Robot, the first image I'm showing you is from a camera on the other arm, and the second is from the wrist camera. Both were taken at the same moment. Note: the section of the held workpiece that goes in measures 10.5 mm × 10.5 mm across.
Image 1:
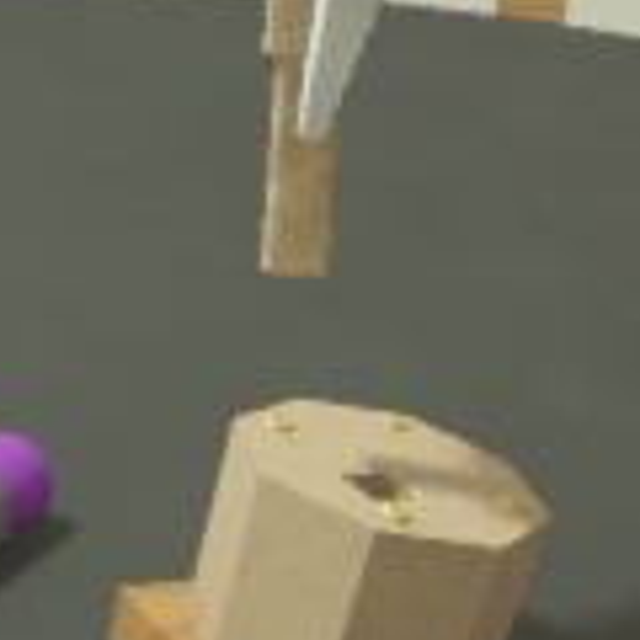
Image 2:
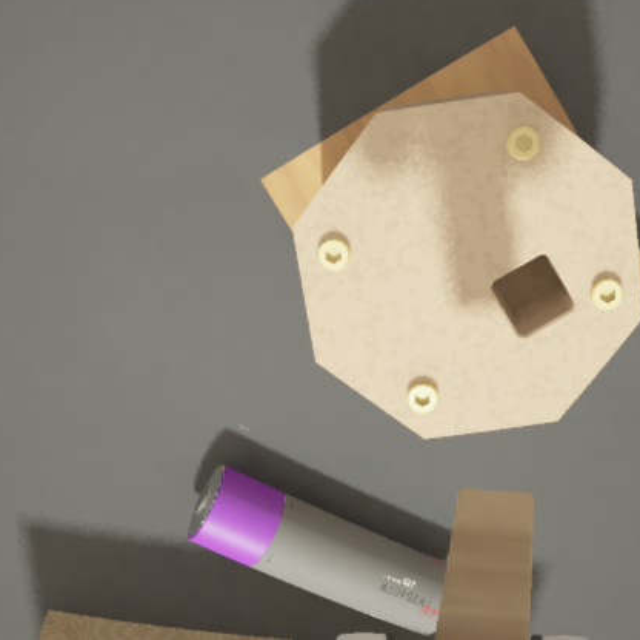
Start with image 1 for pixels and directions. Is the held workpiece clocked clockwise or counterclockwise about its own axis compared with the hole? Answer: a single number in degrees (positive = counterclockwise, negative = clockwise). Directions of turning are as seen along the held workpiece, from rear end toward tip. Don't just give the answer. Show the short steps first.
Across its tip, its midline runs from (263, 267) to (323, 271)
Matched to the hole, that would run from (269, 270) to (317, 268)
So it's rolled about 32° clockwise
Final answer: -32

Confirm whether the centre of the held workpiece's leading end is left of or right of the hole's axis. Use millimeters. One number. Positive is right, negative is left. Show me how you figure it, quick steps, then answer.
Tip at (293, 269), hole at (381, 486)
Gap along the axis ≈ 33.5 mm
Pushed straight in, it lands at (248, 441)
Its miss has a component of 139.5 px left
Scale that way ≈ 5.53 px/mm
Offset = 139.5 / 5.53 = 25.2 mm
Final answer: -25.2

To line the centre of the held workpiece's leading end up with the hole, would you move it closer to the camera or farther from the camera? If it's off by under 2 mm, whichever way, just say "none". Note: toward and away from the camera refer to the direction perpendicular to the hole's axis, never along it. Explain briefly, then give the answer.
Image 1: tip at (293, 269), hole at (381, 486)
Image 2: tip at (493, 520), hole at (533, 296)
Let g be the gap along the axis, d the offset away from image 1's camera, and s the offset to the right in image 1
s ≈ -25.2 mm
In image 1 it looks 31.9 mm out along the axis: 0.93 g + 0.36 d + 0.02 s = 31.9
In image 2 it looks -18.2 mm across the axis (right is positive): -0.78 d + 0.62 s = -18.2
Solving: g = 33.6 mm, d = 3.3 mm
Final answer: closer

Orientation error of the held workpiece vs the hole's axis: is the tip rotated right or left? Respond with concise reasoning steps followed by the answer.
Tip at (293, 269)
30 mm back along its center line: (307, 99)
If it were straight, that would be at (336, 106)
The difference has a component of 31.0 px left
At about 5.94 px/mm, that's 31.0 / 5.94 = 5.2 mm
Its rear end leans asin(5.2 / 30) = 10° that way, so its tip points right
Final answer: right

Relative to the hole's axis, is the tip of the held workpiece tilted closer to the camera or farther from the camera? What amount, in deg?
5° closer
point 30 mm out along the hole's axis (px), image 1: (427, 332)
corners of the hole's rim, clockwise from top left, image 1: (339, 473), (385, 471), (423, 499), (376, 501)
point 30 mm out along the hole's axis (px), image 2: (559, 350)
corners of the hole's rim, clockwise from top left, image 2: (488, 284), (546, 251), (576, 306), (520, 339)
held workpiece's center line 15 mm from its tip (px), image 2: (486, 592)
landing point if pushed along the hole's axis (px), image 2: (481, 427)
